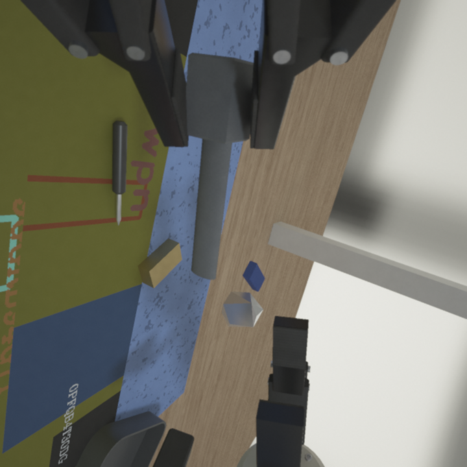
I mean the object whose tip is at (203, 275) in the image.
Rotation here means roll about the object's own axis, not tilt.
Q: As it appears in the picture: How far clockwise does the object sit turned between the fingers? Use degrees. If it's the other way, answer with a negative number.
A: 28

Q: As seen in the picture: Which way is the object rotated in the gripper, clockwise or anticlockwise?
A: clockwise

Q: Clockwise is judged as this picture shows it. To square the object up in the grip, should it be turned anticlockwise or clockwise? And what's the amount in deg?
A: 28° anticlockwise
